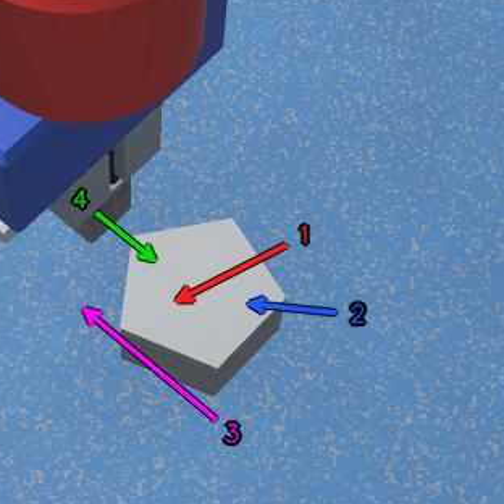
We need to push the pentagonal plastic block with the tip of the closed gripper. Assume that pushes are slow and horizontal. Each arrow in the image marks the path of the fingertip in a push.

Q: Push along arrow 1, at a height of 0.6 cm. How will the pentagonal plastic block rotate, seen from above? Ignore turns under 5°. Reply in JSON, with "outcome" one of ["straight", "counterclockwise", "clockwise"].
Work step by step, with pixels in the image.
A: The push goes from (285, 245) to (178, 300).
In the image, it goes mostly left.
The center of mass is at (196, 304). Projected to the push's height, it's at (195, 313).
The push's line passes above the center of mass.
Pushing left, above the center of mass, turns it counterclockwise.
Answer: {"outcome": "counterclockwise"}
